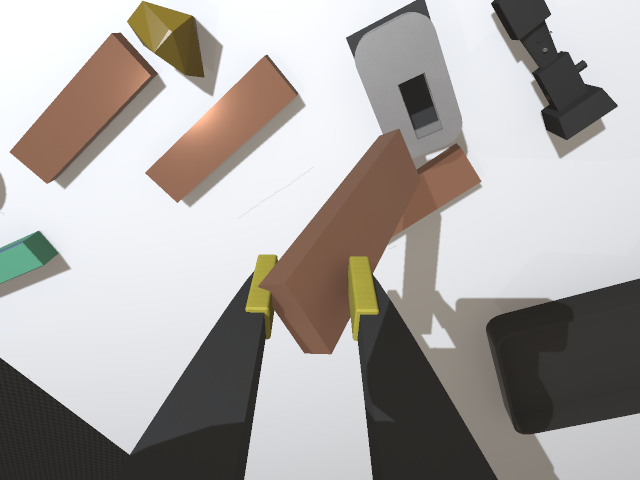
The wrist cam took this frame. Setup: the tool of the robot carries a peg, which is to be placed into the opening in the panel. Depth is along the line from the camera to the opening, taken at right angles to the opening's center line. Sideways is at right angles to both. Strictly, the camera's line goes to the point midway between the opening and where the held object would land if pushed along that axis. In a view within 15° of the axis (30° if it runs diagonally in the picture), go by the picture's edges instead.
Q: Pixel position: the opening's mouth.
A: (420, 107)
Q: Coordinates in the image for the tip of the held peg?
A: (400, 158)
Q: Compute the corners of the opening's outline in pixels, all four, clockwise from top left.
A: (397, 85), (424, 72), (443, 129), (417, 139)
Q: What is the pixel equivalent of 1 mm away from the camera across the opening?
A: 2.0
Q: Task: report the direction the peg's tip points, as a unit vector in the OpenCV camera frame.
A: [0.42, -0.58, 0.70]
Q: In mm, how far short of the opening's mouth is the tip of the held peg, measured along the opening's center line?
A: Can't tell exactly from nearly end-on: roughly 22 to 44 mm. A look from the side would help.
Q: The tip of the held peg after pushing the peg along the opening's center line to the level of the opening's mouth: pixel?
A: (397, 136)
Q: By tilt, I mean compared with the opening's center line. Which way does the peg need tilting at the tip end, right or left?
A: Left
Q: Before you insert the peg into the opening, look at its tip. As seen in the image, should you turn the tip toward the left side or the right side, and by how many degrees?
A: The left side, 19.5 degrees
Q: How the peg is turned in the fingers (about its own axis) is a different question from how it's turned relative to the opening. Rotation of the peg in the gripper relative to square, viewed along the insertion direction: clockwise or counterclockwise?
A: Counterclockwise
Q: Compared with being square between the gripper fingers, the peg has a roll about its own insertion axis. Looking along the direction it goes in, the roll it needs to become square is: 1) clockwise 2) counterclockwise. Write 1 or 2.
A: 1
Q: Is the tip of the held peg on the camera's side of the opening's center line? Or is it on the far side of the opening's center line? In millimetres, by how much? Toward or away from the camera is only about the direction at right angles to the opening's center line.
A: 11 mm to the far side
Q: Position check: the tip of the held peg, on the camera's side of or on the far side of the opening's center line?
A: Far side
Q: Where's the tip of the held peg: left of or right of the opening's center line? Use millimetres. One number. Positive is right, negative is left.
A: -15
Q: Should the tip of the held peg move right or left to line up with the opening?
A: Right
